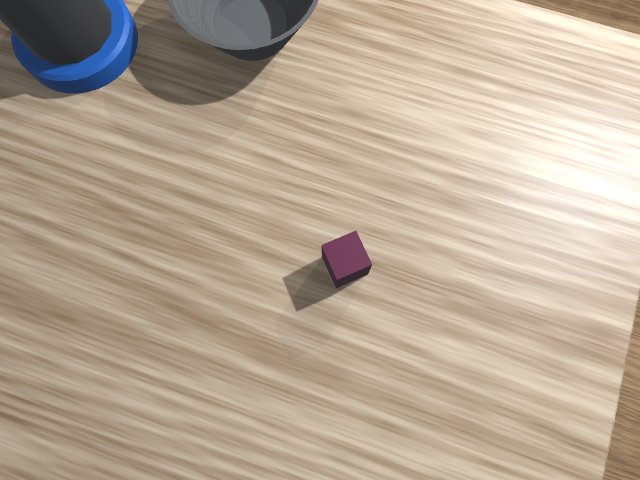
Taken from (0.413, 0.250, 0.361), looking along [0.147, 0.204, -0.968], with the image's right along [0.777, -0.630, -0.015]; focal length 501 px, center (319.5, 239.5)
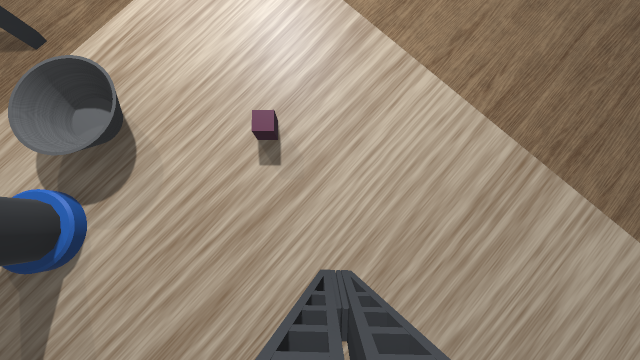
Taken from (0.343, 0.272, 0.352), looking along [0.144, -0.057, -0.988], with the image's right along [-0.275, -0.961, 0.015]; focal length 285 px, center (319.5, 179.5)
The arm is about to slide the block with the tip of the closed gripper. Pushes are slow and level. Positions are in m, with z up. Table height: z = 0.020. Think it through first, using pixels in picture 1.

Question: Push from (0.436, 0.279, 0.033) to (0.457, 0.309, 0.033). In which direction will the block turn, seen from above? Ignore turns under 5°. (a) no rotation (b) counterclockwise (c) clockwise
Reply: Center of mass: (345, 260)
Path: (325, 311) to (322, 256)
Looking along the push, its line passes 0.015 m left of the center of mass.
Pushing on the left turns it clockwise.
Answer: c
